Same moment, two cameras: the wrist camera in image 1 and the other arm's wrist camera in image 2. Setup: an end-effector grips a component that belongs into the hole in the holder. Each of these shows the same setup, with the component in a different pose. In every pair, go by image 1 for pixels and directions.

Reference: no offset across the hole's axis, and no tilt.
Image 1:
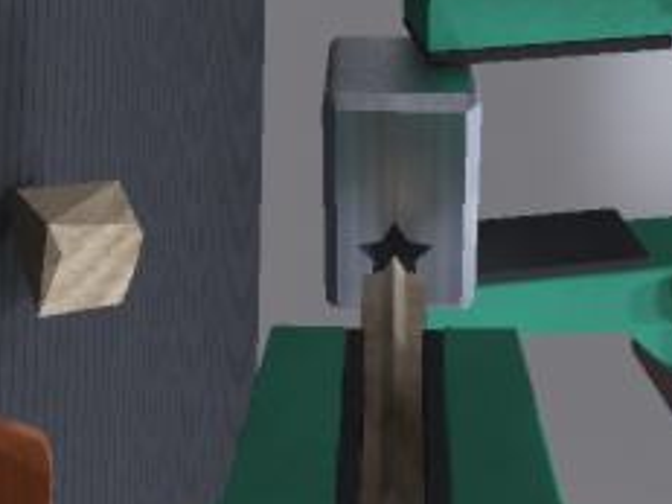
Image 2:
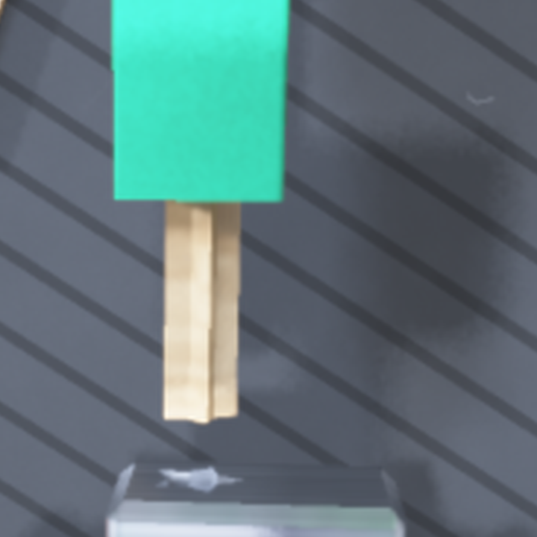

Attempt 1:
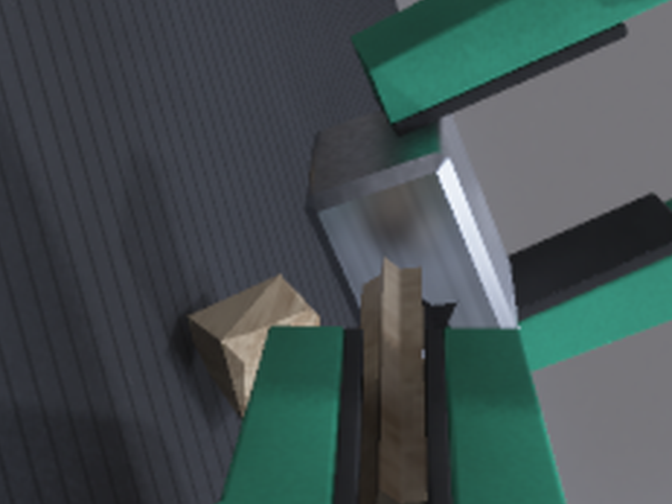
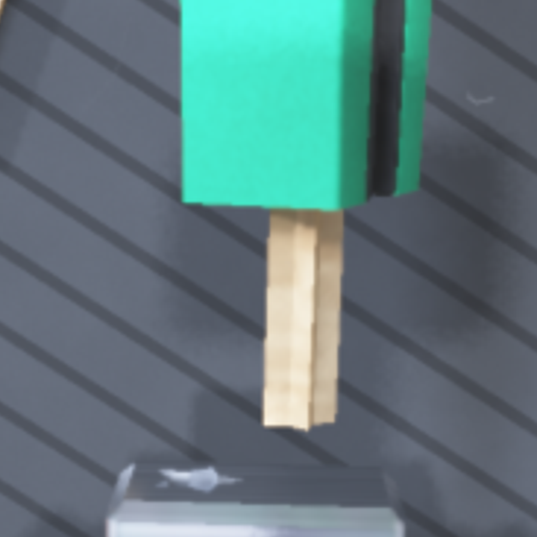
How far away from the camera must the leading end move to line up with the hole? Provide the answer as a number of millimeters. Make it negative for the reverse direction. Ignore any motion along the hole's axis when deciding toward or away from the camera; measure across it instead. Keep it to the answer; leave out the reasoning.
9

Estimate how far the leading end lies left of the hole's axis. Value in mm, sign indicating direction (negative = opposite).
4
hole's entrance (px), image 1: (426, 323)
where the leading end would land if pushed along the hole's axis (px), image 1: (395, 258)
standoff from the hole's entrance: 6 mm

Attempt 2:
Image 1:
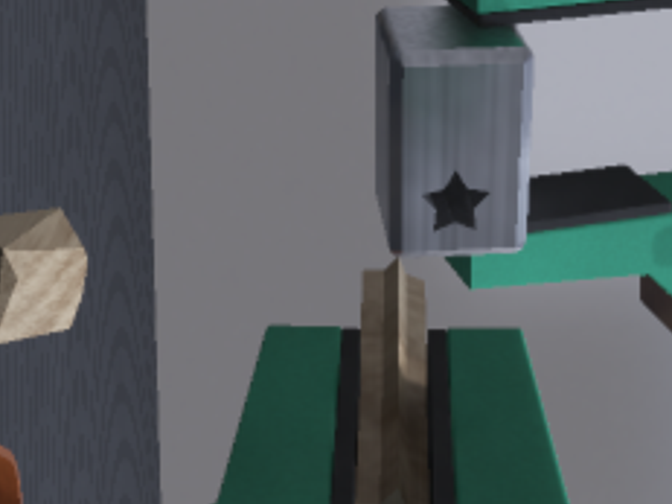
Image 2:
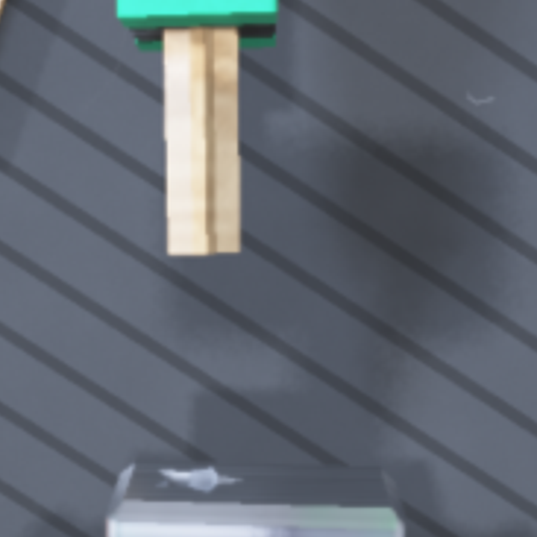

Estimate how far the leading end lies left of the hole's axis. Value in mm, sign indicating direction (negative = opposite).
10
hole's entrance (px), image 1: (455, 204)
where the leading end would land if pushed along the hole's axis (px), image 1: (374, 208)
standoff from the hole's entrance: 22 mm

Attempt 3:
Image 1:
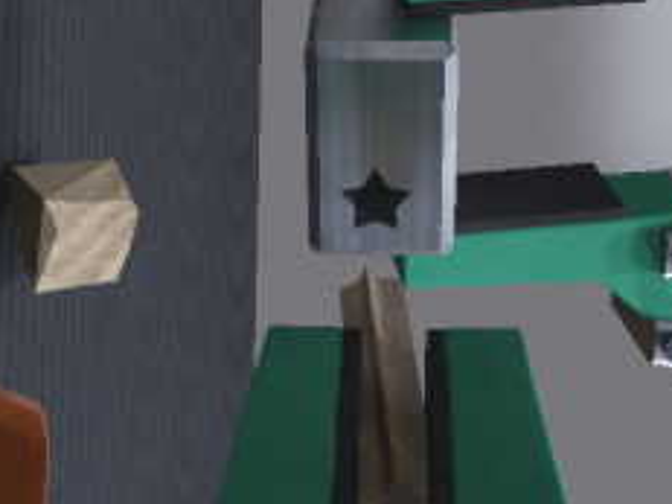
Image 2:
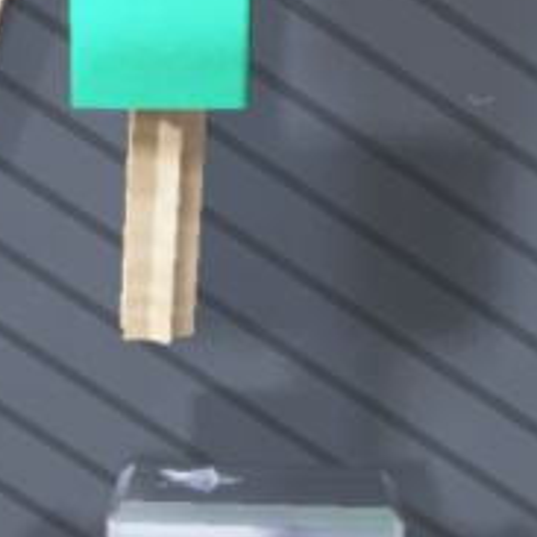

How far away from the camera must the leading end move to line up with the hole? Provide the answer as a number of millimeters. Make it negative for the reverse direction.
-4

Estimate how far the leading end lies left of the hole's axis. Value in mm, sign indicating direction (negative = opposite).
0
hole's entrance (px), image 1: (375, 202)
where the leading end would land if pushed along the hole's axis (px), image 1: (373, 233)
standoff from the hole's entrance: 15 mm

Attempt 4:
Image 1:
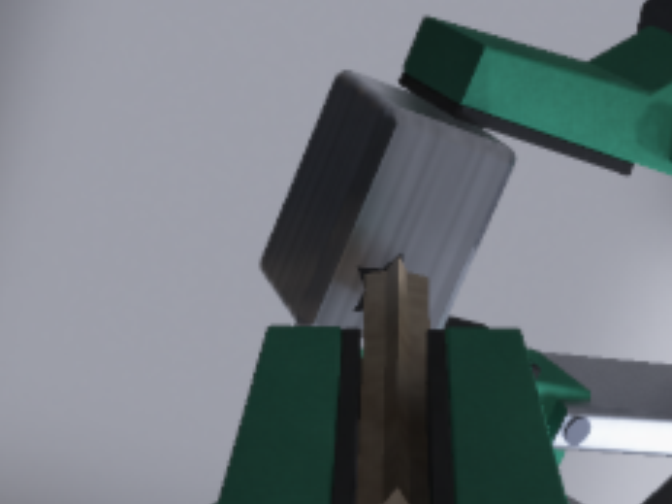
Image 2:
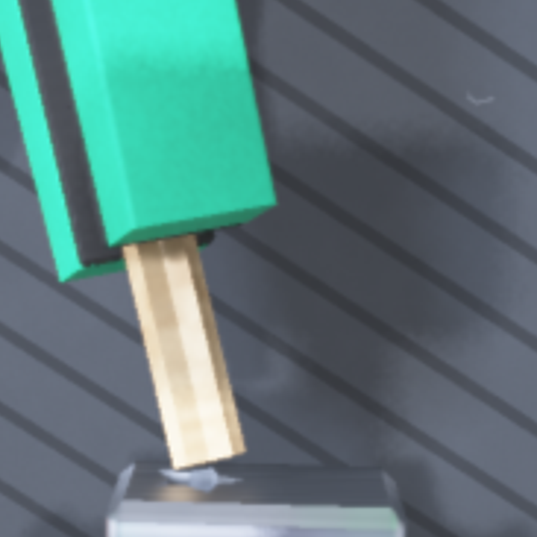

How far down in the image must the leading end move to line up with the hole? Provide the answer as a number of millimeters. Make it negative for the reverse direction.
1

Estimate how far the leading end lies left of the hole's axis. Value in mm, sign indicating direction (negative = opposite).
-1
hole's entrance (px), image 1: (386, 288)
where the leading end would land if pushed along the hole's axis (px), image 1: (390, 278)
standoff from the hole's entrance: 2 mm
